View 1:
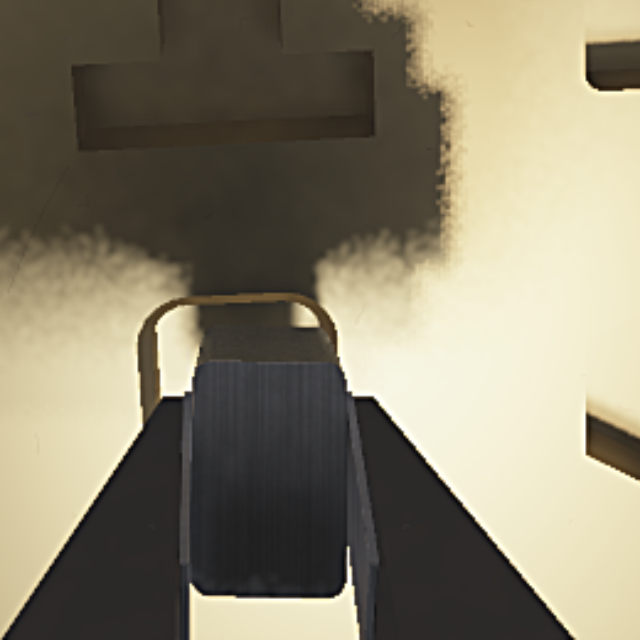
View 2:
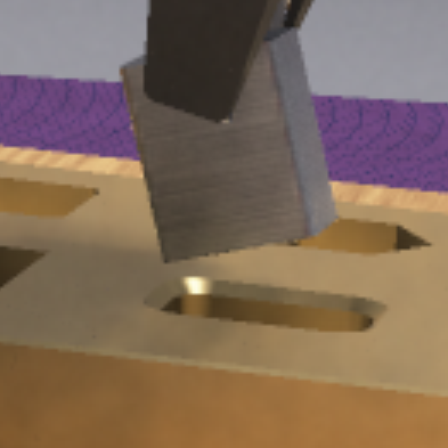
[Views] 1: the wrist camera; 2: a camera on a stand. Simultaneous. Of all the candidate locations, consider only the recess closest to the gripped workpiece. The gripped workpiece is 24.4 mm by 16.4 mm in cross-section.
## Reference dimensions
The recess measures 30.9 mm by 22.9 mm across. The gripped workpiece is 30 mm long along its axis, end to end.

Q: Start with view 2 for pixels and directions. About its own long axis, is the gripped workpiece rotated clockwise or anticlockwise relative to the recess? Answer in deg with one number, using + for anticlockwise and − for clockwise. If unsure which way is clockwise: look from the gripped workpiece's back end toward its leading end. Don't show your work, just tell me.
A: -3
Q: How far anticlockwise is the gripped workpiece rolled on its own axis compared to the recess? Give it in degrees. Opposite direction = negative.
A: -3
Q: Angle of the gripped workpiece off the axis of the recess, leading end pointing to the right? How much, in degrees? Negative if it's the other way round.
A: +17
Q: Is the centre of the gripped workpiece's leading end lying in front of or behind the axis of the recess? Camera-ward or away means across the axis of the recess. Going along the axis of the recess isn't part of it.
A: behind
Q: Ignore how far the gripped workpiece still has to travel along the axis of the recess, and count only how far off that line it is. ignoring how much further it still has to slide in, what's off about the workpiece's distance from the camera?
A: it's too far
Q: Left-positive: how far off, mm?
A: 3.1 mm
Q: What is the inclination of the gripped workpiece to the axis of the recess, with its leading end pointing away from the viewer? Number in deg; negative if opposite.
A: -3
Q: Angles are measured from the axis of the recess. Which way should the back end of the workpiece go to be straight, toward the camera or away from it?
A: Toward the camera, by 3°.
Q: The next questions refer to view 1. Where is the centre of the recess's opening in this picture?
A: (241, 415)
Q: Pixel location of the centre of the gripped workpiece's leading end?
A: (265, 422)
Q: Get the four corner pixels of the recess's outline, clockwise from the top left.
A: (149, 313), (322, 304), (330, 514), (163, 521)
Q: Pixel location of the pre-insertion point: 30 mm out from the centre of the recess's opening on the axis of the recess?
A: (245, 545)
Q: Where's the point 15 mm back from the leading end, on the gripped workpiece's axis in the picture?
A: (267, 448)
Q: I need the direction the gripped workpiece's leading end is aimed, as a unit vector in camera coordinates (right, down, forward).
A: [0.03, 0.08, 1.00]
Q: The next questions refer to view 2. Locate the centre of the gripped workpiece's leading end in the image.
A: (251, 240)
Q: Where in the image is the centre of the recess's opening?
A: (267, 304)
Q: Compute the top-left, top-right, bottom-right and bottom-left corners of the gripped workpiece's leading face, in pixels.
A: (160, 264), (188, 242), (340, 216), (316, 236)
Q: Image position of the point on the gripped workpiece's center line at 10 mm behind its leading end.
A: (236, 175)
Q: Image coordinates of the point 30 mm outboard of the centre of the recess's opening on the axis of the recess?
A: (282, 107)
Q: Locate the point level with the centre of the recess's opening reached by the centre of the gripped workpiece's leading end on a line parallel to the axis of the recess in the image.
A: (246, 297)
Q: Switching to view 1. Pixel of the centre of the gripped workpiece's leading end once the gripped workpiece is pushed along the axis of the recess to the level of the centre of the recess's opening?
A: (263, 389)
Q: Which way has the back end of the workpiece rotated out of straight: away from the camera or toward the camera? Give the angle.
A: Toward the camera, 17°
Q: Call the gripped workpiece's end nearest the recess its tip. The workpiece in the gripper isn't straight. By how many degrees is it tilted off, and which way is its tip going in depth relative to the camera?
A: 17°, tip away from the camera
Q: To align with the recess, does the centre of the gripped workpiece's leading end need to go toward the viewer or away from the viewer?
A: away
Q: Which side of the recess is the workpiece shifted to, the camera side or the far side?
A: The camera side, 3.7 mm.
